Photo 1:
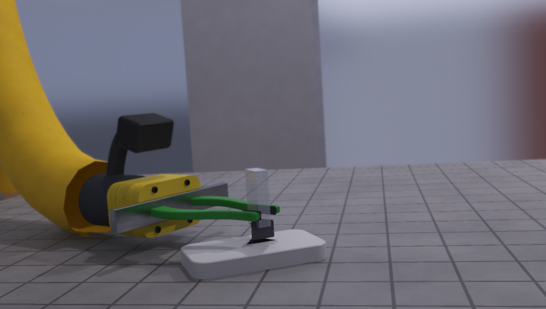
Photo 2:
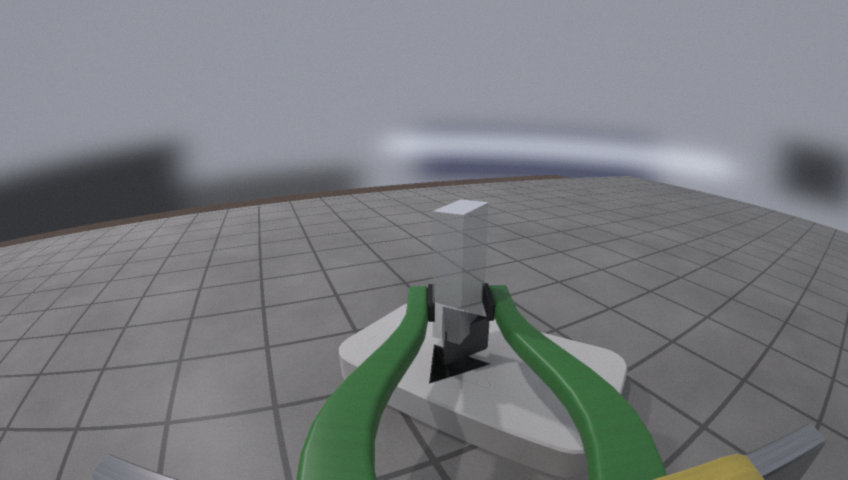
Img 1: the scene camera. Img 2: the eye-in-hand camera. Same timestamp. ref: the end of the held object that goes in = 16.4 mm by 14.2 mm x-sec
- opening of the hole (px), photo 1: (258, 240)
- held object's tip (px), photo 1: (260, 237)
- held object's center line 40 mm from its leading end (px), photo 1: (256, 178)
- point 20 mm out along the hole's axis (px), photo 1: (256, 211)
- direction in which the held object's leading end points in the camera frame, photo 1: [0.06, 0.99, 0.10]
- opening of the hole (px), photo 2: (451, 363)
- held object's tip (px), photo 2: (458, 350)
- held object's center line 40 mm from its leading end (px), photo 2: (461, 228)
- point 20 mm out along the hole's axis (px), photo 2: (453, 307)
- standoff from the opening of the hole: 3 mm
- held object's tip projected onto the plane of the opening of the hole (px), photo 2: (457, 357)
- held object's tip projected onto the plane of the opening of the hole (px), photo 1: (260, 241)

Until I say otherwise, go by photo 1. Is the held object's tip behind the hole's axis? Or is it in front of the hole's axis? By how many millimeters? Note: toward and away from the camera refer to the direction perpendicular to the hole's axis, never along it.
in front, 4 mm

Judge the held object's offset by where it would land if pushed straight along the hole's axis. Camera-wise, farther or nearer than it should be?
Nearer

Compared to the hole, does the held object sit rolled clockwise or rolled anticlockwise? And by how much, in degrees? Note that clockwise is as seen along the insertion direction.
anticlockwise, 6 degrees

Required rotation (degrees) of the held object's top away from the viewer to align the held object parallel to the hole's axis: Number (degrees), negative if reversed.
0

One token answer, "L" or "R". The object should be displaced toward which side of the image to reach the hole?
L

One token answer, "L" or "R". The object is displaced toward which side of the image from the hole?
R
